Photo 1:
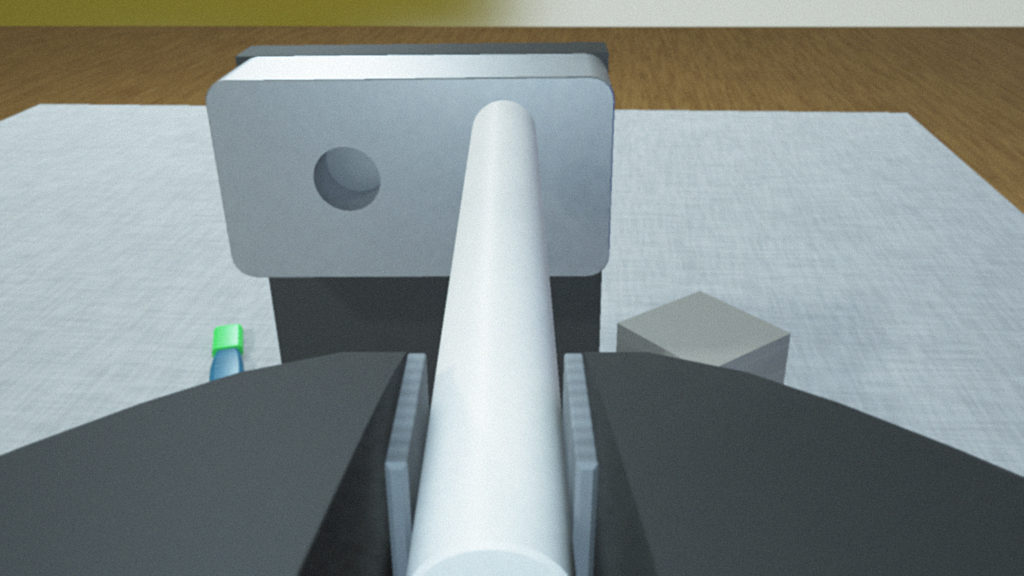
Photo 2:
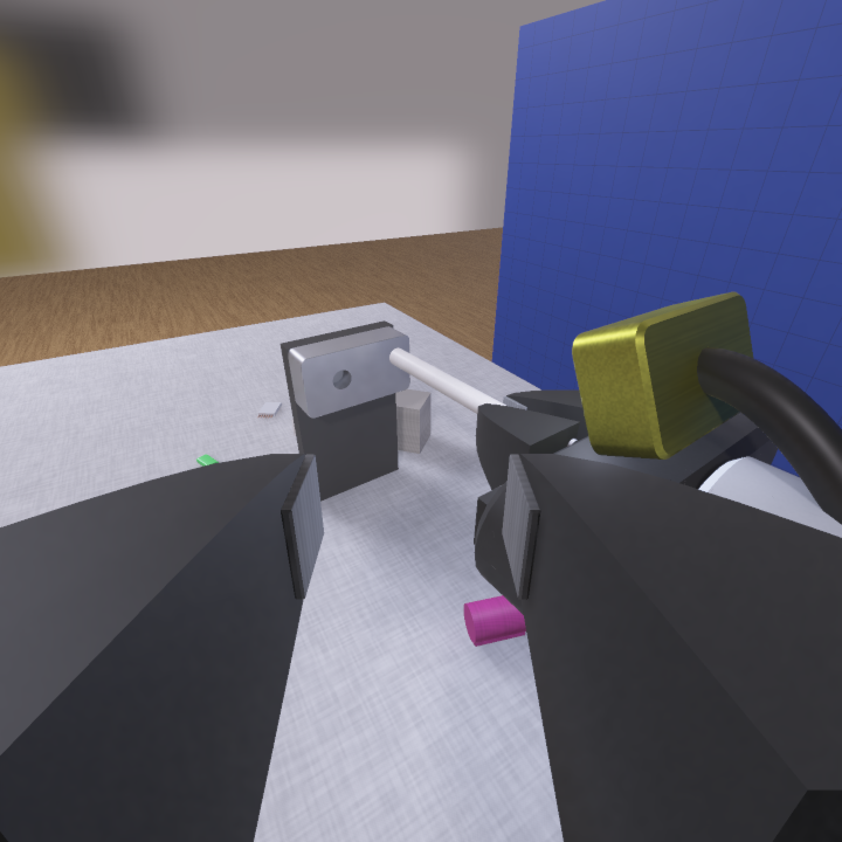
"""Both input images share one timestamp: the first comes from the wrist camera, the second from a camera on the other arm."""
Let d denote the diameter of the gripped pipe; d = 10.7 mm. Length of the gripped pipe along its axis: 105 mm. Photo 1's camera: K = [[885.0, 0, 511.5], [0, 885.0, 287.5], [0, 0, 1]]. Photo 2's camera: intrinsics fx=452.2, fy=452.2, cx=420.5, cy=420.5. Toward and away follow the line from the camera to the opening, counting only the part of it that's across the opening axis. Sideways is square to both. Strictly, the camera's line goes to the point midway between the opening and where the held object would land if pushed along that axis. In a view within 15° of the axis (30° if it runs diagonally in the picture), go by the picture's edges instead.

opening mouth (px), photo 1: (346, 179)
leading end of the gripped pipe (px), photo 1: (504, 132)
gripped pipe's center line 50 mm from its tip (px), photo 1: (500, 251)
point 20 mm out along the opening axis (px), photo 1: (323, 217)
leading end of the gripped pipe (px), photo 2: (396, 356)
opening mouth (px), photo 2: (342, 379)
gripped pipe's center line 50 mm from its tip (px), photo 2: (448, 385)
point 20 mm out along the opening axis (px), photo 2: (357, 391)
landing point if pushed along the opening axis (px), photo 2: (384, 348)
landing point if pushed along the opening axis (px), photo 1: (507, 109)

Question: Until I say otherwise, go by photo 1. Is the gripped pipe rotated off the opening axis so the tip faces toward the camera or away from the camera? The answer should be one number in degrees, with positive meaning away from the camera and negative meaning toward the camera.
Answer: 1

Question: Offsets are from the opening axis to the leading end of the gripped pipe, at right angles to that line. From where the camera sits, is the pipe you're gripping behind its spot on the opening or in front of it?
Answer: In front

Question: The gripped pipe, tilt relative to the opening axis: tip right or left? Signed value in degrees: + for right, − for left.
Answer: -1

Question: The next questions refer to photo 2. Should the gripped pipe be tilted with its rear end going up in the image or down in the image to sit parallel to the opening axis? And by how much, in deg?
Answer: down, 1 degree

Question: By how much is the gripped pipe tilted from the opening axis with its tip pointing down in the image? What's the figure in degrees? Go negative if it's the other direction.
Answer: 1
